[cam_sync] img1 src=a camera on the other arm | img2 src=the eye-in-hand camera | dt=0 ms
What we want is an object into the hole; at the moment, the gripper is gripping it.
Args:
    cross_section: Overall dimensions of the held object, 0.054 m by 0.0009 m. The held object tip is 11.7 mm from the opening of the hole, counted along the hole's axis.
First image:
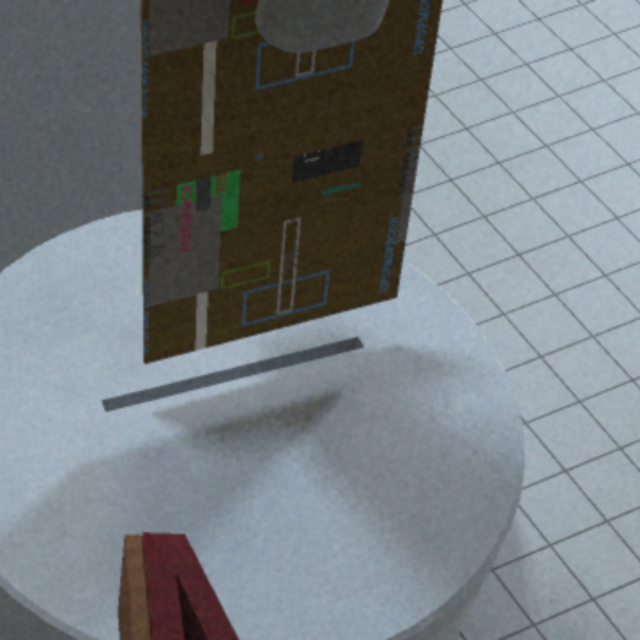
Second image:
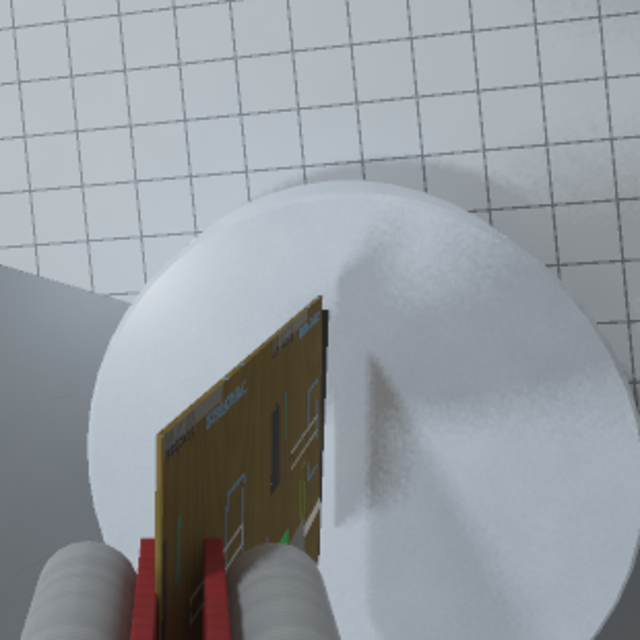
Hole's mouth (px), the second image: (316, 437)
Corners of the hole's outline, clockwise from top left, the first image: (100, 400), (358, 336), (364, 347), (105, 412)
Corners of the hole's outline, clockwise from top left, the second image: (314, 308), (329, 309), (319, 565), (304, 563)
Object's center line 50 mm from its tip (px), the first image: (289, 102)
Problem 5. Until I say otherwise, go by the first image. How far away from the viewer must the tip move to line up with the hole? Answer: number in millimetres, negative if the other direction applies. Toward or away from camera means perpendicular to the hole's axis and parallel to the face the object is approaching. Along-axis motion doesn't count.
-3
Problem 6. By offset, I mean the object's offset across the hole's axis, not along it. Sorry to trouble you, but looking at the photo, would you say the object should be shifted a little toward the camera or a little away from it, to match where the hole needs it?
toward
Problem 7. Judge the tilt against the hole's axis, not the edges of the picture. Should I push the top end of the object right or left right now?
Right
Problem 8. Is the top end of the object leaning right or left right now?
Left
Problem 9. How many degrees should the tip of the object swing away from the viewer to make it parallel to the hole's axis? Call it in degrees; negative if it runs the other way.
9
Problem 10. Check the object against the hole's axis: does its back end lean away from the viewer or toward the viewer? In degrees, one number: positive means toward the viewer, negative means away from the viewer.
-9
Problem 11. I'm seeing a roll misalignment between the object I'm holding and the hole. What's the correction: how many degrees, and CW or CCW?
2° CW
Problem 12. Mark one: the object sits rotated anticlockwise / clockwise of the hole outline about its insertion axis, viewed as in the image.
anticlockwise
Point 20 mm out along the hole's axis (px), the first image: (245, 307)
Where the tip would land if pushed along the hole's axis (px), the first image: (264, 368)
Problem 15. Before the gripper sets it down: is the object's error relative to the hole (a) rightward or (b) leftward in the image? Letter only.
a
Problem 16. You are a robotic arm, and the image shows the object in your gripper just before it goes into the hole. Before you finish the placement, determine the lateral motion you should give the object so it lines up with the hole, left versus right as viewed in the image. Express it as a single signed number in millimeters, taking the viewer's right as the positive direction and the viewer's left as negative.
-6 mm
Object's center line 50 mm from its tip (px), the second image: (248, 534)
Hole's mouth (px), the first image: (233, 373)
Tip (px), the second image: (318, 427)
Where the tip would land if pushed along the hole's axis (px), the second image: (320, 408)
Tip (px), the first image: (271, 330)
